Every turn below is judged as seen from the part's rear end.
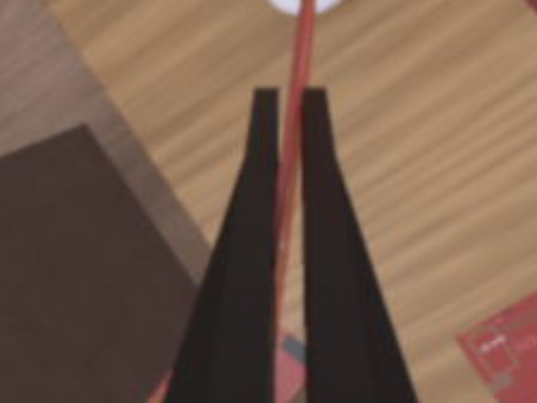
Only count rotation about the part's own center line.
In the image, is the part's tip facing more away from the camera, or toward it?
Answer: away

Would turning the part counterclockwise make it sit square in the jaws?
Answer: yes
